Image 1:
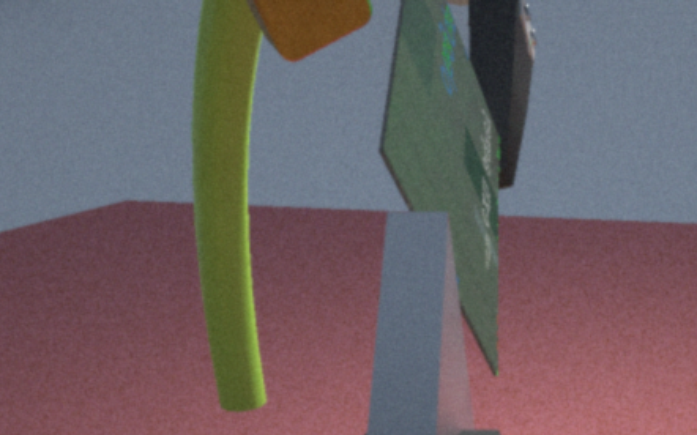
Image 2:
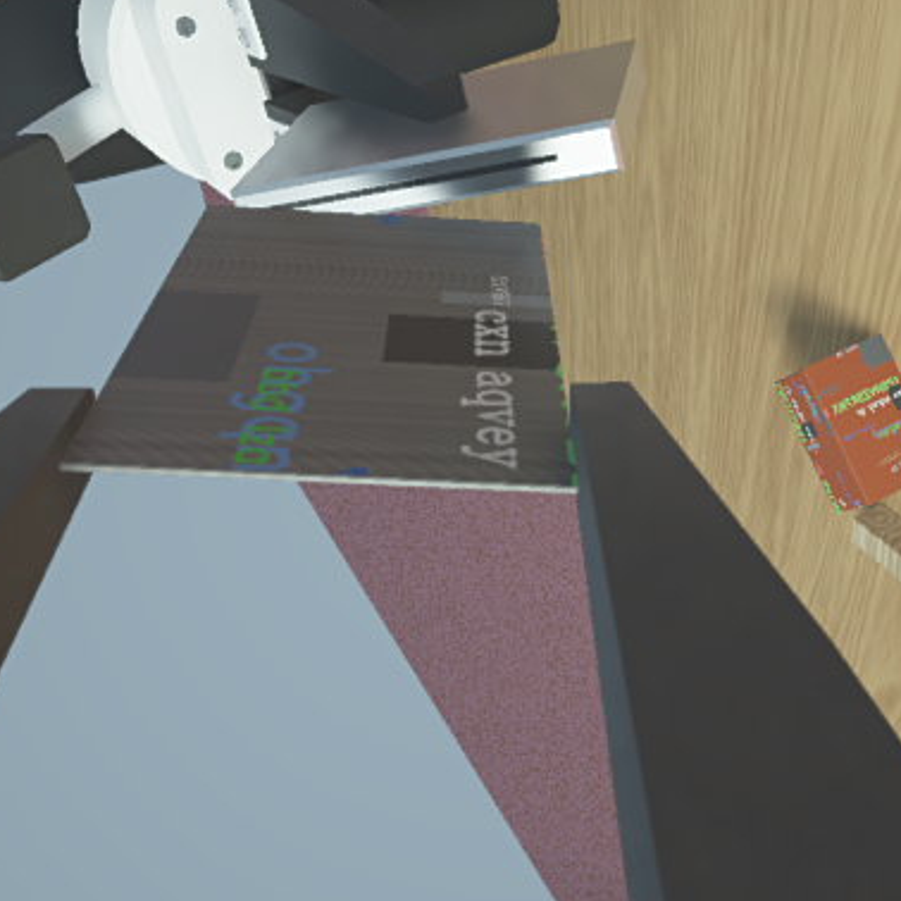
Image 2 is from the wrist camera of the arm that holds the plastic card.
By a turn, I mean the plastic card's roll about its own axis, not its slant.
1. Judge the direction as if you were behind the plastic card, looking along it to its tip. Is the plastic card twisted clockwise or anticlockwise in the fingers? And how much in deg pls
4 deg clockwise

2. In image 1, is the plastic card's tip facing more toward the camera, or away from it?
toward

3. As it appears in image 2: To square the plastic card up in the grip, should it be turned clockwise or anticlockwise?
anticlockwise

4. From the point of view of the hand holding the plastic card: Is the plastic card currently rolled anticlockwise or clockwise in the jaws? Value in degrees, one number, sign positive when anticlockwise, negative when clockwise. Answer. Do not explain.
-4

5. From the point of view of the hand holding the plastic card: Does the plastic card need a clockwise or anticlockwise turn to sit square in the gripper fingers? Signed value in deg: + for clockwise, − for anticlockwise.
-4
